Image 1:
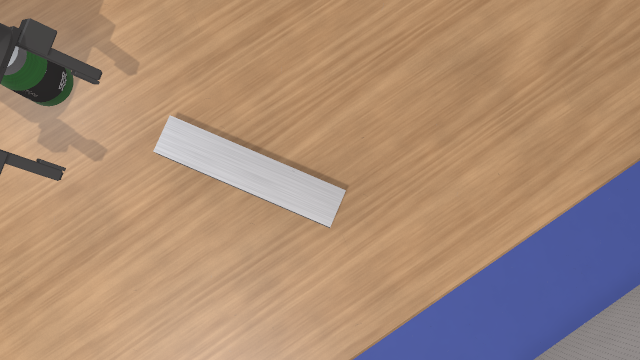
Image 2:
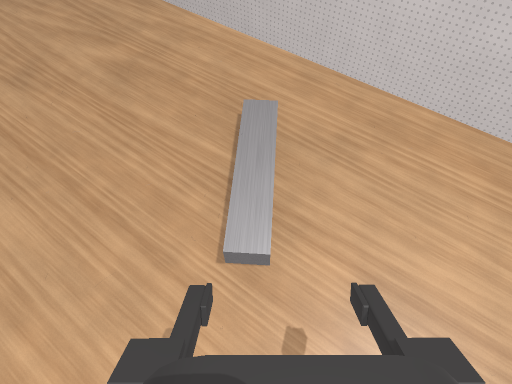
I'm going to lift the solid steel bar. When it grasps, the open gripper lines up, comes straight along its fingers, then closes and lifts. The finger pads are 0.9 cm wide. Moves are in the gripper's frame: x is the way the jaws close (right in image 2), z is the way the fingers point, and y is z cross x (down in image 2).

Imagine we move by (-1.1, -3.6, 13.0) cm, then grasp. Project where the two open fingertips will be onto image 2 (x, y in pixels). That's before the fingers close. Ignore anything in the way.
(219, 160) and (296, 160)

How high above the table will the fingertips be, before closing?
1.2 cm

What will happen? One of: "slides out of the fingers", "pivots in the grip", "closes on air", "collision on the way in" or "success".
success
